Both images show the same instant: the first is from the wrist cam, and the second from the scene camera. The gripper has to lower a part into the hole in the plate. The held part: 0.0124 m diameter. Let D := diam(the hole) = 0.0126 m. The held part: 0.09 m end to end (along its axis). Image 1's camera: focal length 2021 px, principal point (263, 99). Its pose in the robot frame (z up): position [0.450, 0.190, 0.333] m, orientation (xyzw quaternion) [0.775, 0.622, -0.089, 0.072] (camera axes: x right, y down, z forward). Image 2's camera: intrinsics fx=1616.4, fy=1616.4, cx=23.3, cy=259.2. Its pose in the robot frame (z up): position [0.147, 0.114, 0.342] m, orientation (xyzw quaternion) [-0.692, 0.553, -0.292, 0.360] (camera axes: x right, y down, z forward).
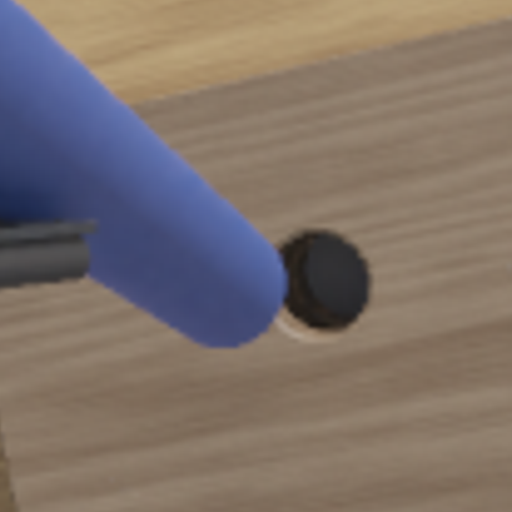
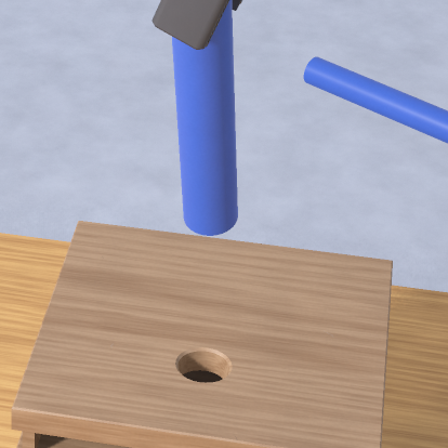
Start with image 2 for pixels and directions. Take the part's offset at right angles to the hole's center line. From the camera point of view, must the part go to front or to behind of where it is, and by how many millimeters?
To behind, 3.8 mm

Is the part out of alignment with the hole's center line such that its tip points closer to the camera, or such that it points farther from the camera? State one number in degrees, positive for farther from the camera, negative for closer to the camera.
+14

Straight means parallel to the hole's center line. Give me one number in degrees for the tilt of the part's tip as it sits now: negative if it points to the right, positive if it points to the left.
-5°
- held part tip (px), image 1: (224, 286)
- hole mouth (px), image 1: (316, 285)
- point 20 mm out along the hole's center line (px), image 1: (280, 301)
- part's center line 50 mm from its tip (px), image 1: (75, 171)
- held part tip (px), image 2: (210, 215)
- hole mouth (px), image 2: (203, 364)
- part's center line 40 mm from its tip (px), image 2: (204, 85)
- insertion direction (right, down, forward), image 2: [-0.01, 0.82, 0.57]
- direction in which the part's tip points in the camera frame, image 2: [0.12, 0.66, 0.74]
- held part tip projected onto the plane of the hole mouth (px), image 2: (197, 374)
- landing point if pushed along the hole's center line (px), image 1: (318, 251)

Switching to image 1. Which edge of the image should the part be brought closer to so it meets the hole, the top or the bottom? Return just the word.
bottom

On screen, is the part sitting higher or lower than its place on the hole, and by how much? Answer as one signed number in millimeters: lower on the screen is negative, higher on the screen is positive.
+4.1 mm
